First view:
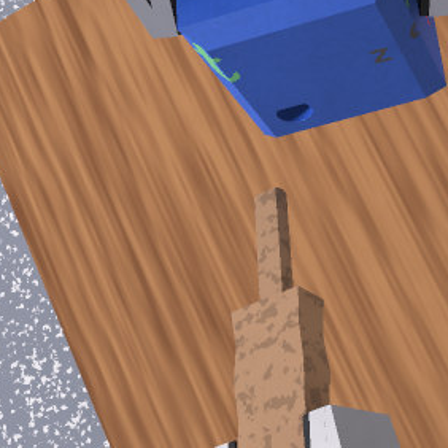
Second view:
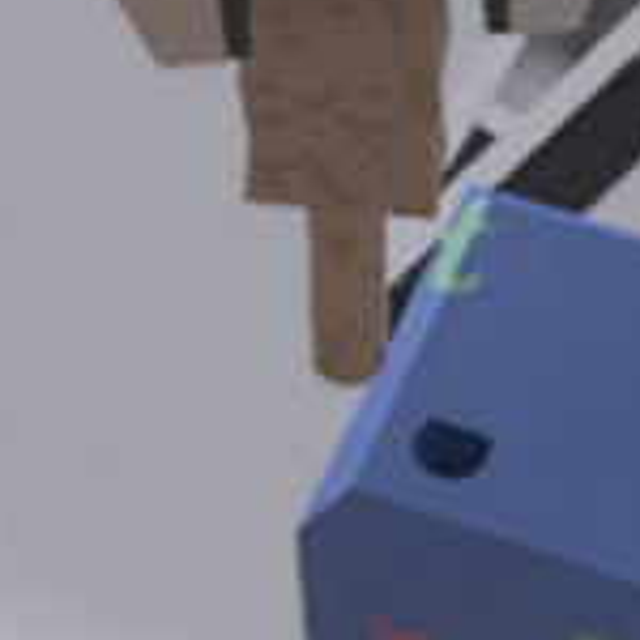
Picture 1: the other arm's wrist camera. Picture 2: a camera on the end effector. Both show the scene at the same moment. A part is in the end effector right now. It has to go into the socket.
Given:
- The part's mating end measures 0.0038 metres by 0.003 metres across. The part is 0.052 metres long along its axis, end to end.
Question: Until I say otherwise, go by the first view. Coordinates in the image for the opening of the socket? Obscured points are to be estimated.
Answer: x=294, y=112
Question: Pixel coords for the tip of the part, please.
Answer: x=270, y=194
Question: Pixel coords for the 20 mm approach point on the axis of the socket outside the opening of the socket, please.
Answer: x=309, y=266
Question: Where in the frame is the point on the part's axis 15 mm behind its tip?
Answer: x=277, y=311
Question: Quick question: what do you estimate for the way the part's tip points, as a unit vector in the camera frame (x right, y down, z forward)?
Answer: [-0.09, -0.79, 0.60]
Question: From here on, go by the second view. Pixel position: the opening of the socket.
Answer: x=452, y=445
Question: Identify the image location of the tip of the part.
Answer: x=348, y=358
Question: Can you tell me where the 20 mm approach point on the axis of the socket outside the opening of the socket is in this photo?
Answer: x=449, y=216
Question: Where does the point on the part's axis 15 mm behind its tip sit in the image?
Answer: x=346, y=163
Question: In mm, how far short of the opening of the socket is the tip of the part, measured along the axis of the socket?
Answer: 8.8 mm
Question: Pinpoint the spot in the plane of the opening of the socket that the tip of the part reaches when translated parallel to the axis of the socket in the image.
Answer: x=354, y=453
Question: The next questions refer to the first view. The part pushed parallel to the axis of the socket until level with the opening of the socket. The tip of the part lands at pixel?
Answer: x=265, y=131
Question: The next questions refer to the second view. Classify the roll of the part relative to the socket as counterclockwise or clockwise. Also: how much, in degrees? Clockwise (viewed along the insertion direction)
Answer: Counterclockwise, 15.4 degrees
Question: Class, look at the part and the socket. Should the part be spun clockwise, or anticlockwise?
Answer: clockwise
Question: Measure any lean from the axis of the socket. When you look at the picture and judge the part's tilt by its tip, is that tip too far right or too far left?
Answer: The tip is too far left.
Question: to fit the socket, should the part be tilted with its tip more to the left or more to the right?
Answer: right
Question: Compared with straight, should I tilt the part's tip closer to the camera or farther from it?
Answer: Farther from the camera.
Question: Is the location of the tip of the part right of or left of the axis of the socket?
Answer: Left
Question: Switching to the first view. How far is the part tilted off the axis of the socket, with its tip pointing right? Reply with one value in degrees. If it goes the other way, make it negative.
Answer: 0.8
